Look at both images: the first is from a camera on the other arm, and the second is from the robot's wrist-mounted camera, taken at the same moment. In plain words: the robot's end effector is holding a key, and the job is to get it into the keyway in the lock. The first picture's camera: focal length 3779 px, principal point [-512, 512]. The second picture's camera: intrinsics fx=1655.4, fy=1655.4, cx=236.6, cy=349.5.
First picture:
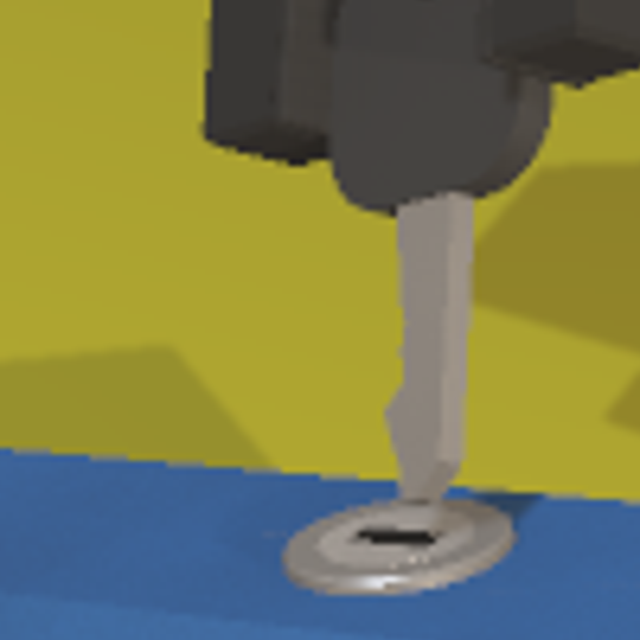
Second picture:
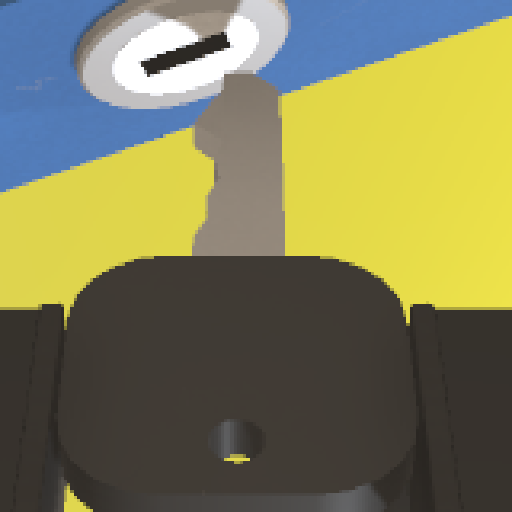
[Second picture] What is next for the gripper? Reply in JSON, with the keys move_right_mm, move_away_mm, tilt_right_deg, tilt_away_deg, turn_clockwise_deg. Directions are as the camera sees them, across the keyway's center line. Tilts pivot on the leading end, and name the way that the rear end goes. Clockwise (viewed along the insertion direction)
{"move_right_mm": -3.7, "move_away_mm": -0.7, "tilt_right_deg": 10, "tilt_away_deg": 31, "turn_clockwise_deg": -16}
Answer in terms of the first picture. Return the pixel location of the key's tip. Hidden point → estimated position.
[419, 501]
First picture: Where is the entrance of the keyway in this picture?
[396, 537]
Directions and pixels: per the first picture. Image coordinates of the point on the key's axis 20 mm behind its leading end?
[430, 277]
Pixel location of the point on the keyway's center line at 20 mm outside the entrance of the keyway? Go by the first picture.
[363, 321]
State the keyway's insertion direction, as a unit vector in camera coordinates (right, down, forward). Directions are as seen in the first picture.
[0.21, 0.93, 0.30]
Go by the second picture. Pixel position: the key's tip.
[237, 83]
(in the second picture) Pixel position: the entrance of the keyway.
[185, 53]
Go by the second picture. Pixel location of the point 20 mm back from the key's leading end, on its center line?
[237, 220]
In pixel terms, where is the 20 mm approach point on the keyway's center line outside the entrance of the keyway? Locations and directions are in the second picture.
[245, 251]
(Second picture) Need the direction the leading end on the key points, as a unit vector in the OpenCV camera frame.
[0.00, -0.67, 0.74]
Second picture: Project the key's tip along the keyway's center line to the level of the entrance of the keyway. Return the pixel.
[225, 45]
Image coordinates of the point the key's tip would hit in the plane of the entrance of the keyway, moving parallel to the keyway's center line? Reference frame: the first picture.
[425, 544]
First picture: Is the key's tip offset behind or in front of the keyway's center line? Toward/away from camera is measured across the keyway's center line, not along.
In front
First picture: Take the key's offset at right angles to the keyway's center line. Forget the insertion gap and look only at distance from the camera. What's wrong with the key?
Too close to the camera.
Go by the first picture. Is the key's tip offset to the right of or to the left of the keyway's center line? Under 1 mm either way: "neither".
Right
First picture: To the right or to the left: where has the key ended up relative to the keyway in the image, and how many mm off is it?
To the right, 2 mm
